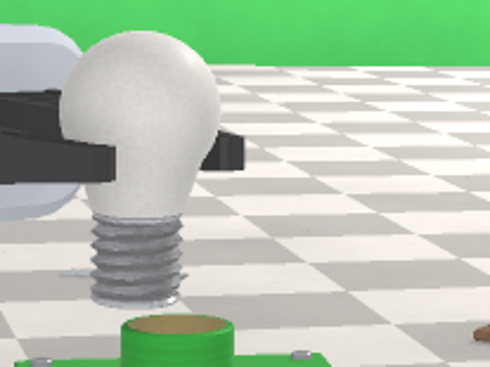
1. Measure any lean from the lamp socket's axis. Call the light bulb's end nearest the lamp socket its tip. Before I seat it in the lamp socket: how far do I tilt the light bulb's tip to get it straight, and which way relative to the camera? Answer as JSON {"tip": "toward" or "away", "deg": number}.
{"tip": "toward", "deg": 3}
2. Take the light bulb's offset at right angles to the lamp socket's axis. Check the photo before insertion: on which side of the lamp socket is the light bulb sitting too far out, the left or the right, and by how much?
The left, 7.9 mm
